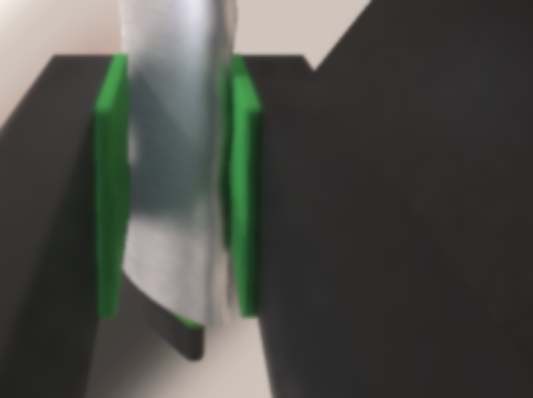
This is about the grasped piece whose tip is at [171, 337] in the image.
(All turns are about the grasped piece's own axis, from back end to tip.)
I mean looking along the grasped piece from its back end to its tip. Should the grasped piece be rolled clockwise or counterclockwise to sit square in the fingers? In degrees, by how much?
clockwise, 30.6°
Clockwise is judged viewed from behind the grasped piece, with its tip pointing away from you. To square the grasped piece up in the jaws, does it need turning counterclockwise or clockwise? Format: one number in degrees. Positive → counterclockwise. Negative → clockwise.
-30.6
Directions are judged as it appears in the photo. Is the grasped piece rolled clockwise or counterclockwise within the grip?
counterclockwise
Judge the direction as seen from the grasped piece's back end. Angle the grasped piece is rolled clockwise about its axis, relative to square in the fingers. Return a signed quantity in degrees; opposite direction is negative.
-30.6
